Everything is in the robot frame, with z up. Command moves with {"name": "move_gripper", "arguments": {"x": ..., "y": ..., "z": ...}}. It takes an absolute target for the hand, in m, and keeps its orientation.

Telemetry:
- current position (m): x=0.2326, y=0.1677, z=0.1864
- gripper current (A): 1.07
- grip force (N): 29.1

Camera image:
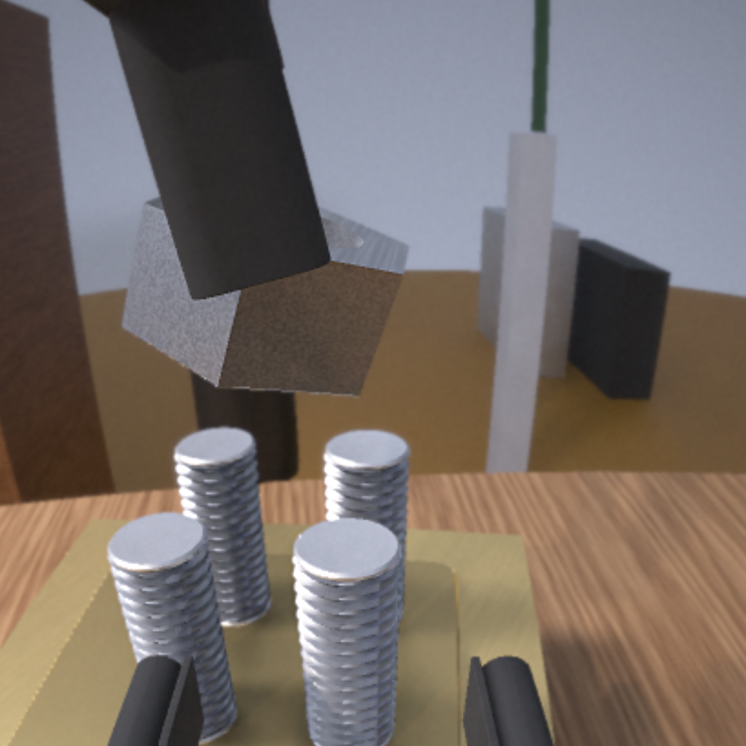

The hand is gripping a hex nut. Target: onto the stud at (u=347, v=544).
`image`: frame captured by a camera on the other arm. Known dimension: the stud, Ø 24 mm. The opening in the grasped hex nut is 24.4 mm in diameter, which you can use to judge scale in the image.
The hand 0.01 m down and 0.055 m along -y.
{"name": "move_gripper", "arguments": {"x": 0.2326, "y": 0.1127, "z": 0.1764}}
